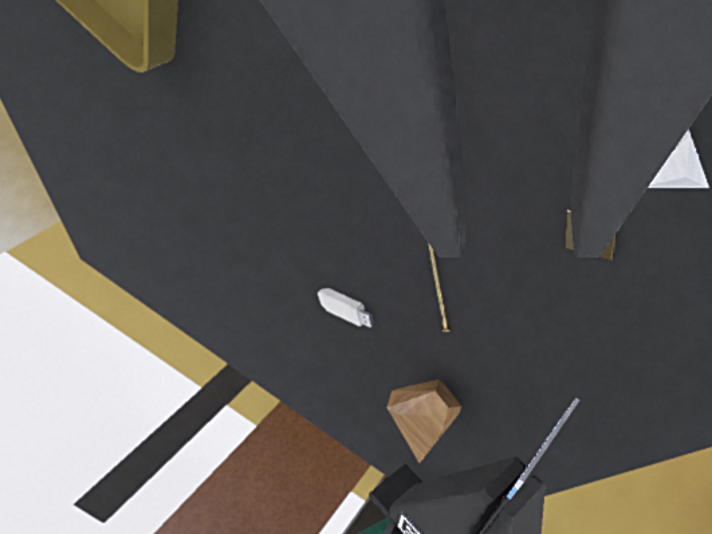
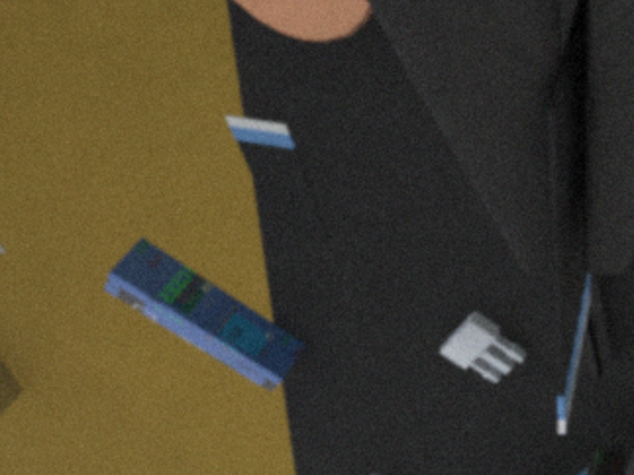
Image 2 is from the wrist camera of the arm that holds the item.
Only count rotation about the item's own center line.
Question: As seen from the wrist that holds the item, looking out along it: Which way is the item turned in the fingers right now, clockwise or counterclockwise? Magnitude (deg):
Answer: clockwise, 9 deg
